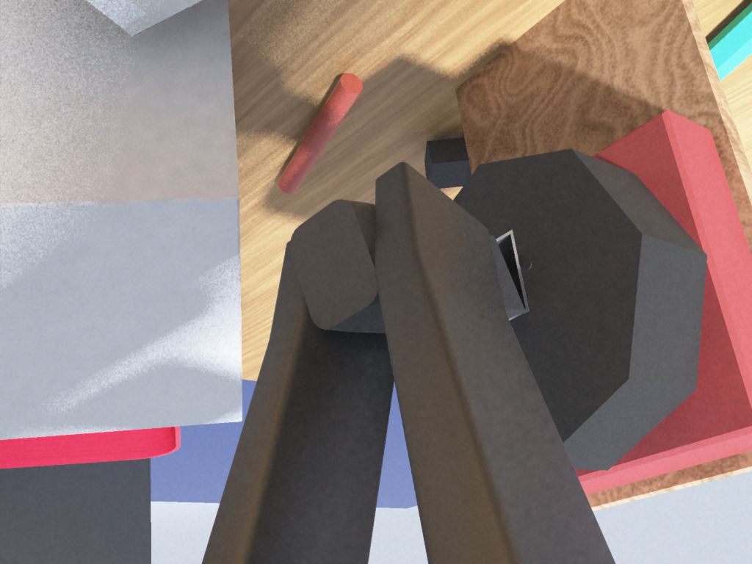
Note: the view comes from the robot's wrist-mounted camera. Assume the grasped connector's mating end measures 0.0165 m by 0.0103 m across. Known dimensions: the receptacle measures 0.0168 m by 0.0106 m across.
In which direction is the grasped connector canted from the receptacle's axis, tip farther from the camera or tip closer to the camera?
Farther

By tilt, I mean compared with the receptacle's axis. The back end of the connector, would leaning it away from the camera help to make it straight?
Yes

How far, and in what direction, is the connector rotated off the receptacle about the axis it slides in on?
5 degrees counterclockwise

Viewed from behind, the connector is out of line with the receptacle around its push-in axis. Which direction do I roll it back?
Clockwise

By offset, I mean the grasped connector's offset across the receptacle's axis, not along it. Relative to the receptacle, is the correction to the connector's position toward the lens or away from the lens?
Away from the lens

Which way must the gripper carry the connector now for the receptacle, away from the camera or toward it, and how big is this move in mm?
Away from the camera, 3.0 mm.

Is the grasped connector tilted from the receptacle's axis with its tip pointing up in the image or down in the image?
Up

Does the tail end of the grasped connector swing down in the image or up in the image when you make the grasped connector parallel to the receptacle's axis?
Up

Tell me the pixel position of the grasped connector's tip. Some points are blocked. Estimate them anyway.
(489, 284)

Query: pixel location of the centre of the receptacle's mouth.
(499, 280)

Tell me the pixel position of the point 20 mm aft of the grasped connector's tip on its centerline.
(432, 276)

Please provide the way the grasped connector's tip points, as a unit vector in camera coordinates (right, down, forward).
[0.62, 0.07, 0.78]

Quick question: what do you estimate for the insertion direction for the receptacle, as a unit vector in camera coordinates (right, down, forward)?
[0.79, 0.16, 0.60]

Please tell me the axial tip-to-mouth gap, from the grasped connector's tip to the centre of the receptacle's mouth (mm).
5.4

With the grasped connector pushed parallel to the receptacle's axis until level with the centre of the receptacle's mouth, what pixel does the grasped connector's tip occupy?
(508, 288)

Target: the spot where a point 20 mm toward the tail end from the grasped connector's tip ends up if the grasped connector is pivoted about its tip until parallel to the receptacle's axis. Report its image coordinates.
(413, 266)

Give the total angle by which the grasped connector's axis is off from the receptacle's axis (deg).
15
